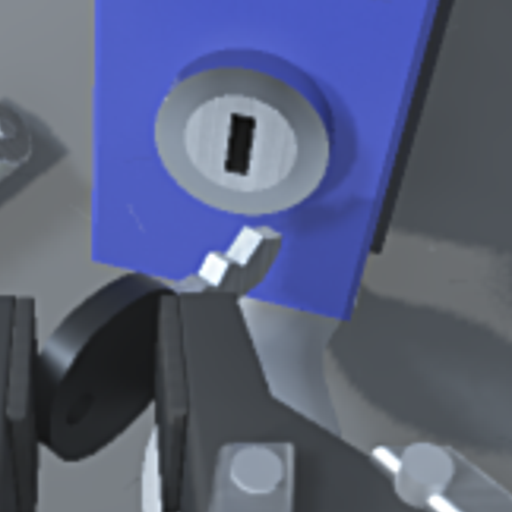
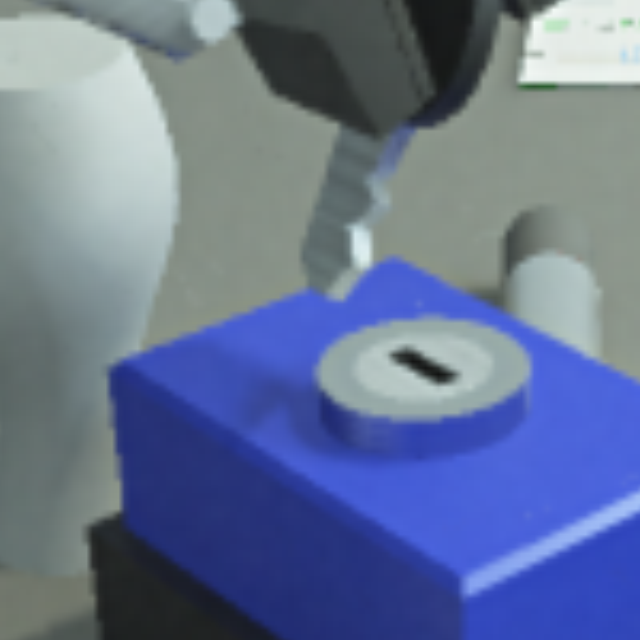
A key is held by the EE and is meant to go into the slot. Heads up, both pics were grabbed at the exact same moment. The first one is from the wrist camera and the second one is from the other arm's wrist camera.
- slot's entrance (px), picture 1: (239, 145)
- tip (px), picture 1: (272, 238)
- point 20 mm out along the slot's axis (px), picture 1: (204, 240)
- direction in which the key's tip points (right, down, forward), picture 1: [0.66, -0.48, 0.58]
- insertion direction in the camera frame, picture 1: [0.26, -0.63, 0.73]
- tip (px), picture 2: (326, 294)
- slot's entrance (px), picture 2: (423, 366)
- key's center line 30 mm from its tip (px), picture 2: (411, 27)
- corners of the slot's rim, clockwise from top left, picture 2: (384, 356), (408, 346), (463, 377), (439, 387)
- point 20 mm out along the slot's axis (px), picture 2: (416, 198)
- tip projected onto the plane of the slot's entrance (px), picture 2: (331, 363)
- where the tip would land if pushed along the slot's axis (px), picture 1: (284, 199)
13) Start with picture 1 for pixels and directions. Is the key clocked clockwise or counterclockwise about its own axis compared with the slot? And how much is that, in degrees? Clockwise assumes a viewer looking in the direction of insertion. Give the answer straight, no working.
counterclockwise, 1 degree
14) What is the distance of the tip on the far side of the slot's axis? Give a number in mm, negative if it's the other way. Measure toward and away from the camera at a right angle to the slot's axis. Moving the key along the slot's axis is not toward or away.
6.4
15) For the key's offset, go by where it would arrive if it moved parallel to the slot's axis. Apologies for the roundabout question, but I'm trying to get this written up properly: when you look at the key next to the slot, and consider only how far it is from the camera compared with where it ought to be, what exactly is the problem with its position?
It's too far from the camera
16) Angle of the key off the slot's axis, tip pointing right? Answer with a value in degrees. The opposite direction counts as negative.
26
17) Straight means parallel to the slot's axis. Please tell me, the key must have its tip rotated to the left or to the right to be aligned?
To the left.
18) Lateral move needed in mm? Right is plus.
-7.9 mm
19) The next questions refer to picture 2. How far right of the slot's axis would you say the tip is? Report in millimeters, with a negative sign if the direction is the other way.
-10.0
